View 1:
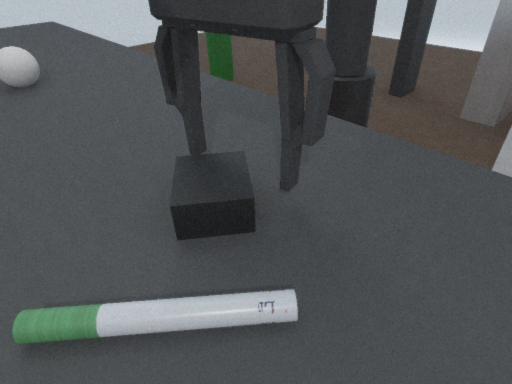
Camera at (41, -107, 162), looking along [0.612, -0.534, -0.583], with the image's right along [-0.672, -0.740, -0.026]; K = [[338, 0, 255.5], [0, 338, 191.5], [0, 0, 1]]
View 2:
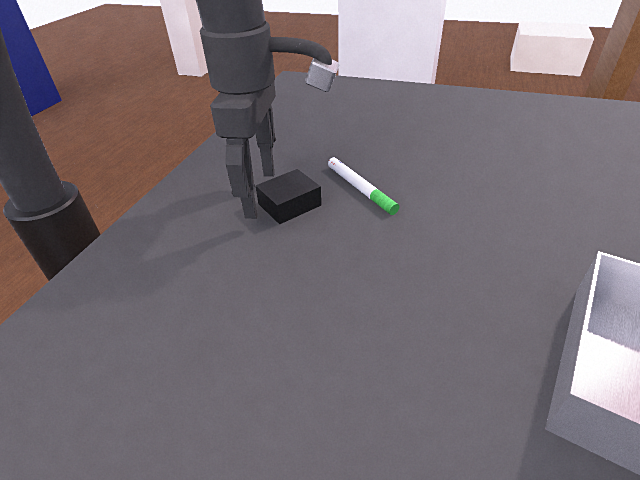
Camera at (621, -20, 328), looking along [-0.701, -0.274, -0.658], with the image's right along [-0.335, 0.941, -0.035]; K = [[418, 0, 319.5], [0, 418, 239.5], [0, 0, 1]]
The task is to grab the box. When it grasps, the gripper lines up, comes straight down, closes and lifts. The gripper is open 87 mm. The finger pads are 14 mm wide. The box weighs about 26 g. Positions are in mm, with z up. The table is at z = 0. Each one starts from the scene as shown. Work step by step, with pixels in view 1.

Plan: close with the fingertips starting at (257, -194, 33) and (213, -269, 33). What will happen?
Open fingertips: (152, 163) and (266, 149)
Their height above the table: 33 mm
Way in: clear.
Between the pads: nothing. They close 3 mm short of it.
Answer: The fingers miss it, and close on air.

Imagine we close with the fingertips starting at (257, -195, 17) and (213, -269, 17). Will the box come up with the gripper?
Open fingertips: (158, 181) and (266, 167)
Their height above the table: 17 mm
Way in: clear.
The fingers overlap it by 13 mm from their tips.
Width at the pads: 55 mm
Once gripped, the pads press on it about 5° from head-on.
Weight: about 26 g
Center of mass: (213, 192), 22 mm horizontally from the middle of where it's gripped
The pads can hold that.
Answer: Yes.
